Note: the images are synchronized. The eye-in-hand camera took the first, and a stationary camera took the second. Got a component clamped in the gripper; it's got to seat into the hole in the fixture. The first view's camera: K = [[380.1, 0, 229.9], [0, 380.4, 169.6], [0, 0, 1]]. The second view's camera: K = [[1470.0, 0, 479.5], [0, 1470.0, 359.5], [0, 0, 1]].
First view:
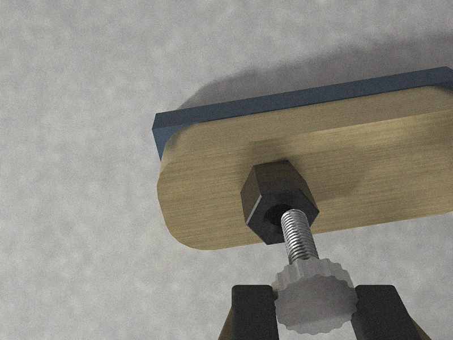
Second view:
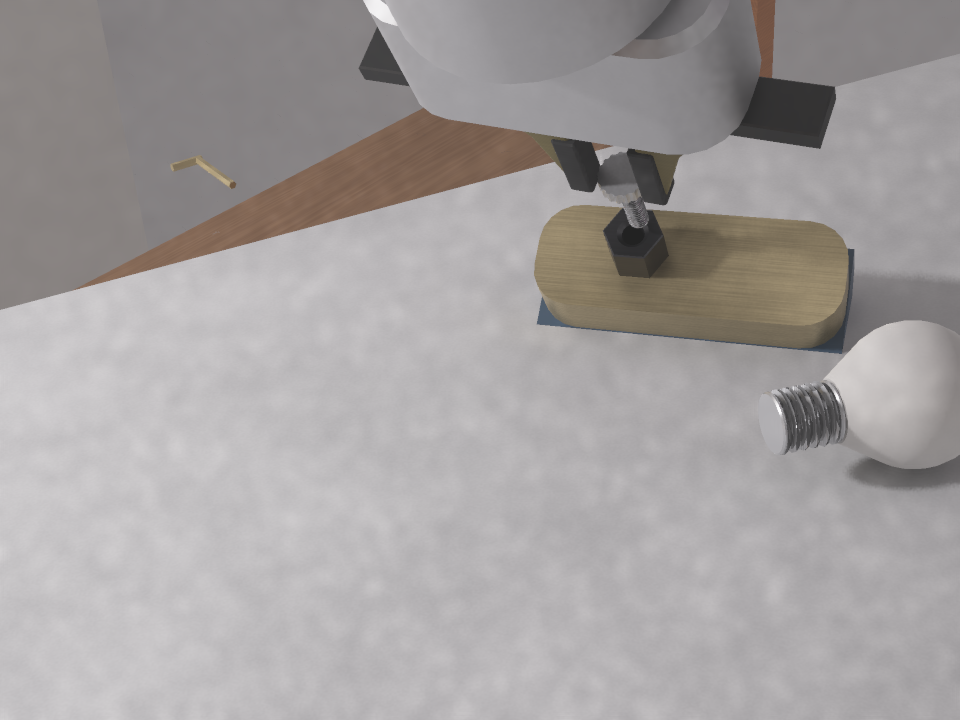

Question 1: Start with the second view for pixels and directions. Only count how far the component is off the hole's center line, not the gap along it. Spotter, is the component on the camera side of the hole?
No
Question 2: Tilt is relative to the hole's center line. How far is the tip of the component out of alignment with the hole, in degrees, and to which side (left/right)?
2 degrees, right
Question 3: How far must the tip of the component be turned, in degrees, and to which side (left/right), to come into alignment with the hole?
2 degrees, left
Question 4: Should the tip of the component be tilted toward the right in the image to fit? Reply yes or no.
no
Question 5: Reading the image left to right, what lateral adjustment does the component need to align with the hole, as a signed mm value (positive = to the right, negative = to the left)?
-2.8 mm
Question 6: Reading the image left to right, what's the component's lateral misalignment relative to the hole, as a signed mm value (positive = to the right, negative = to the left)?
+2.8 mm
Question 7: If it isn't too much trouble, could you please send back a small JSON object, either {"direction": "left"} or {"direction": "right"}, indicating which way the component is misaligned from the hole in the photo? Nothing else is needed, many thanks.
{"direction": "right"}
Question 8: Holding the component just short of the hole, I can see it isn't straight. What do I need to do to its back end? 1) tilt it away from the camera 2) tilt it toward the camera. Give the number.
2
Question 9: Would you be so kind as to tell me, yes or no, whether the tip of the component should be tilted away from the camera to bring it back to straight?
Yes
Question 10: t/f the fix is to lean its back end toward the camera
true
